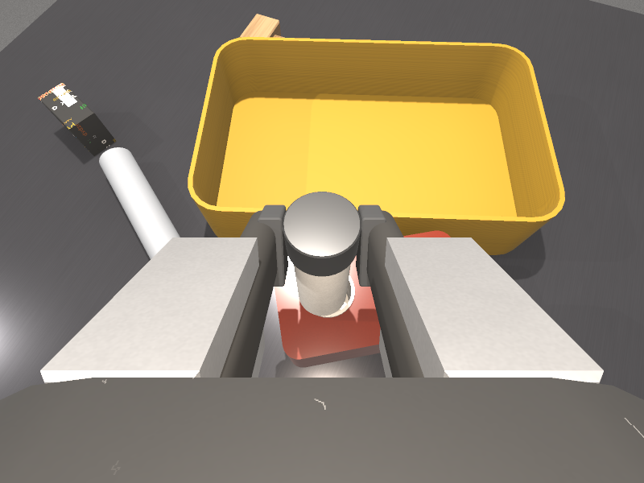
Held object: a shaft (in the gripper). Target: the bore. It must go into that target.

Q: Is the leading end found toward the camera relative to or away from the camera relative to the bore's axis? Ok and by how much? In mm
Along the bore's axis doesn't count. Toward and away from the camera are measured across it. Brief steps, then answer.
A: Leading end at (322, 292), bore at (327, 290)
Gap along the axis ≈ 2.9 mm
Pushed straight in, it lands at (322, 294)
Its miss has a component of 4.4 px toward the camera
Scale that way ≈ 2.04 px/mm
Offset = 4.4 / 2.04 = 2.2 mm
=> Toward, 2.2 mm
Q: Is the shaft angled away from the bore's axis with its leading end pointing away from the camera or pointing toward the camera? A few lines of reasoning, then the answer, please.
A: Leading end at (322, 292)
50 mm back along its center line: (322, 239)
If it were straight, that would be at (322, 253)
The difference has a component of 13.8 px away from the camera
At about 2.65 px/mm, that's 13.8 / 2.65 = 5.2 mm
Its top leans asin(5.2 / 50) = 6° that way, so its leading end points toward the camera
=> Toward
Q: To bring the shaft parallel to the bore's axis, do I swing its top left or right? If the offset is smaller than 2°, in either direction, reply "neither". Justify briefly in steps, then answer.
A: Leading end at (322, 292)
50 mm back along its center line: (322, 239)
If it were straight, that would be at (322, 253)
The difference has a component of 0.9 px left
At about 2.88 px/mm, that's 0.9 / 2.88 = 0.3 mm
Its top leans asin(0.3 / 50) = 0° that way
=> neither
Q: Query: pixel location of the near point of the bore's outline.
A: (327, 313)
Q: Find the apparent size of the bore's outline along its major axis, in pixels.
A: 47 px
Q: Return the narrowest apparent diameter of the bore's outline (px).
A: 45 px
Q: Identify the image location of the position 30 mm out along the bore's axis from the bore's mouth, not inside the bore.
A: (328, 269)
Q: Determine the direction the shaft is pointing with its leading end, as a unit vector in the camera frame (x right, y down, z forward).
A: [0.00, 0.49, 0.87]
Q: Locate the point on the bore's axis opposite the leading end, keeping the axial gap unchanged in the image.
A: (327, 288)
